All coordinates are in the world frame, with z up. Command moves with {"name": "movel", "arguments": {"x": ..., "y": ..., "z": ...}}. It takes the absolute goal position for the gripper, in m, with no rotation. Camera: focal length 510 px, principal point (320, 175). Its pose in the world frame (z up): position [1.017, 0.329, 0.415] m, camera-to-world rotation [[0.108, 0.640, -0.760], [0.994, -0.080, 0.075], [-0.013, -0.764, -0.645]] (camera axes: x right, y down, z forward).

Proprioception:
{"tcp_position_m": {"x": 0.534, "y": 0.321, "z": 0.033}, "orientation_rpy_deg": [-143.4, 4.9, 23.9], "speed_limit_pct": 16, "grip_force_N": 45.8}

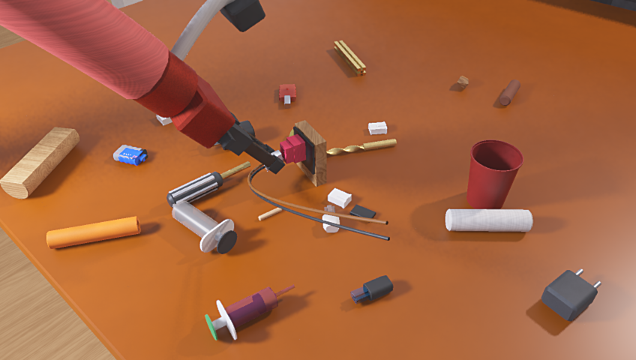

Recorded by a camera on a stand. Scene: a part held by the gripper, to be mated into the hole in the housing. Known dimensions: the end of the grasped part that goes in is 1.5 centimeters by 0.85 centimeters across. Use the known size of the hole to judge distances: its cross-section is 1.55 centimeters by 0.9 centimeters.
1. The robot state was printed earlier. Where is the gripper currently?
{"x": 0.534, "y": 0.321, "z": 0.033}
